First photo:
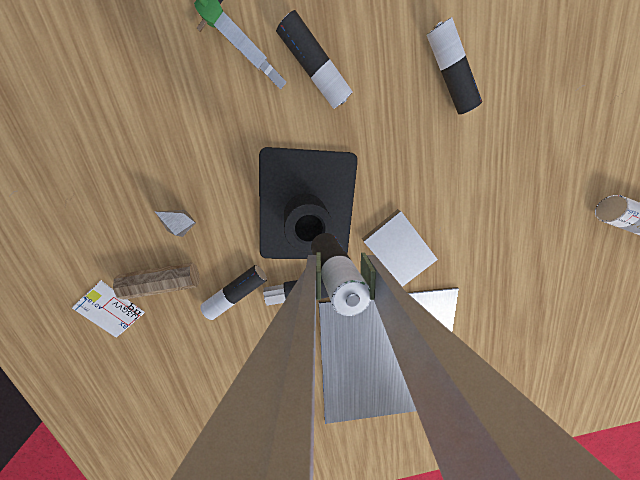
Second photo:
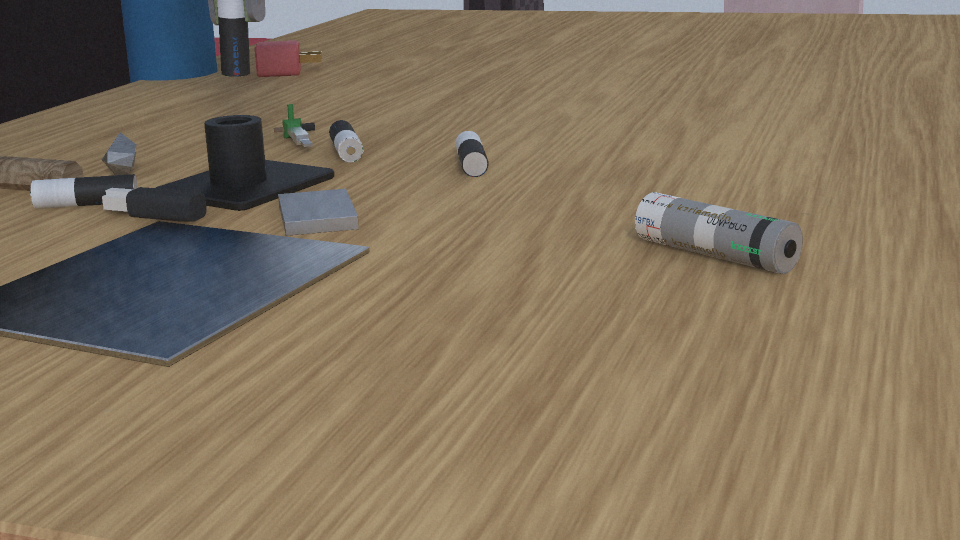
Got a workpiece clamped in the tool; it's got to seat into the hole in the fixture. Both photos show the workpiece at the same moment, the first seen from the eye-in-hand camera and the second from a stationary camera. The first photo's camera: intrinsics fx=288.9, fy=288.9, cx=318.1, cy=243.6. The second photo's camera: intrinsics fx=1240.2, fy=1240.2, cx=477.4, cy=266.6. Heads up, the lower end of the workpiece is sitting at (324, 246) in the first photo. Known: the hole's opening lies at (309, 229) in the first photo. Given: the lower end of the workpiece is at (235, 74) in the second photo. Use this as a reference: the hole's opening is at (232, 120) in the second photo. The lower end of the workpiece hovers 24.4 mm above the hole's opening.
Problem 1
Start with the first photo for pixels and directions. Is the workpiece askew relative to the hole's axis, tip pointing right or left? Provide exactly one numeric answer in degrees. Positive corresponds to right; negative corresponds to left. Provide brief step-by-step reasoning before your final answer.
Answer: Tip at (324, 246)
50 mm back along its center line: (352, 299)
If it were straight, that would be at (344, 299)
The difference has a component of 7.6 px right
At about 2.92 px/mm, that's 7.6 / 2.92 = 2.6 mm
Its tail end leans asin(2.6 / 50) = 3° that way, so its tip points left
Final answer: -3

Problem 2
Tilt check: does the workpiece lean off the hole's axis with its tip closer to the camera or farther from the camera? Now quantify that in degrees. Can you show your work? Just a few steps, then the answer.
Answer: Tip at (324, 246)
50 mm back along its center line: (352, 299)
If it were straight, that would be at (344, 299)
The difference has a component of 2.0 px farther from the camera
At about 2.47 px/mm, that's 2.0 / 2.47 = 0.8 mm
Its tail end leans asin(0.8 / 50) = 1° that way, so its tip points closer to the camera
Final answer: 1 degree closer

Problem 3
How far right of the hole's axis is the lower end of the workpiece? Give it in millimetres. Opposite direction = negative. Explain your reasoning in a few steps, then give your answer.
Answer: Tip at (324, 246), hole at (309, 229)
Gap along the axis ≈ 24.4 mm
Pushed straight in, it lands at (319, 230)
Its miss has a component of 9.1 px right
Scale that way ≈ 1.73 px/mm
Offset = 9.1 / 1.73 = 5.3 mm
Final answer: 5.3

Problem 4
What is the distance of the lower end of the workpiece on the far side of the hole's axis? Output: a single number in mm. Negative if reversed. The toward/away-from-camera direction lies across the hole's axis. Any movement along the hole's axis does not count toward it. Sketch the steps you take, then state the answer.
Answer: The first photo: tip at (324, 246), hole at (309, 229)
The second photo: tip at (235, 74), hole at (232, 120)
Let g be the gap along the axis, d the offset away from the first photo's camera, and s the offset to the right in the first photo
s ≈ 5.3 mm
In the first photo it looks 10.3 mm out along the axis: 0.32 g + 0.95 d - 0.05 s = 10.3
In the second photo it looks 22.9 mm out along the axis: 0.98 g - 0.18 d - 0.08 s = 22.9
Solving: g = 24.3 mm, d = 2.9 mm
Final answer: 2.9
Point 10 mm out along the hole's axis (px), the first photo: (310, 234)
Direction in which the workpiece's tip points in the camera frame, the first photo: [-0.17, -0.36, 0.92]
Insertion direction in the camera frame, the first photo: [-0.11, -0.36, 0.93]
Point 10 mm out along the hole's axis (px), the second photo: (231, 101)
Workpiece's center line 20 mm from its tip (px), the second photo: (233, 34)
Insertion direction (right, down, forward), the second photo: [0.03, 0.95, 0.32]
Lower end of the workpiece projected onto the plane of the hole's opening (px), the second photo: (240, 121)

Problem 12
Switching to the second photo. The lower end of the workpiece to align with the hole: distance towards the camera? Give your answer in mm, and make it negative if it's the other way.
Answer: -4.8

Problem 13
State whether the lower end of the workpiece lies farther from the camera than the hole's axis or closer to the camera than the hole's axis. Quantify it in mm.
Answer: 4.8 mm closer
